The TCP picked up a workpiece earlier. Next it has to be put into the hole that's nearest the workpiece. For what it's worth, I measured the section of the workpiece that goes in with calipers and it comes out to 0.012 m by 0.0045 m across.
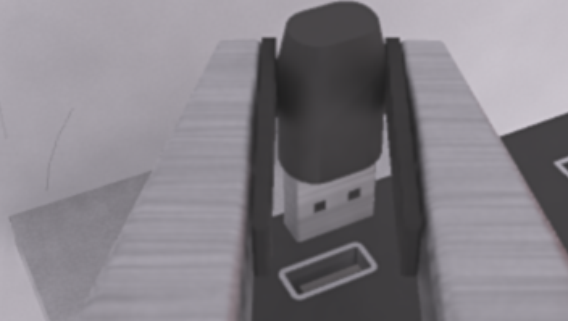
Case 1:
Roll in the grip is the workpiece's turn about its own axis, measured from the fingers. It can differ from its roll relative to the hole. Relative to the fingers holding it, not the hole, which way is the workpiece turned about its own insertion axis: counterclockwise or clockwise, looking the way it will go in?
Counterclockwise
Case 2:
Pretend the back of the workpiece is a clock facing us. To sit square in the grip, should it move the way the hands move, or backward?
It should move the way the hands move, 27°.
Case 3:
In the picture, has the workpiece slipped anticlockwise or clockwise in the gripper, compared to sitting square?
anticlockwise
